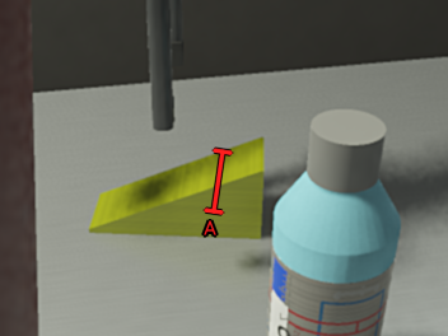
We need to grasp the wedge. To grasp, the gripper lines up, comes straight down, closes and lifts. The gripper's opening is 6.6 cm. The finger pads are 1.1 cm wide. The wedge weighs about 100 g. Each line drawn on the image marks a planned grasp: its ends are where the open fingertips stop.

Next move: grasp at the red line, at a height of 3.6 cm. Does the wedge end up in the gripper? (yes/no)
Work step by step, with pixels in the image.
Open fingertips: (213, 211) and (222, 151)
Way in: clear.
The fingers overlap it by 0.5 cm from their tips.
Width at the pads: 4.0 cm
Once gripped, the pads press on it head-on.
Weight: about 100 g
Center of mass: (201, 196), 1.2 cm horizontally from the middle of where it's gripped
The pads can hold that.
Answer: yes
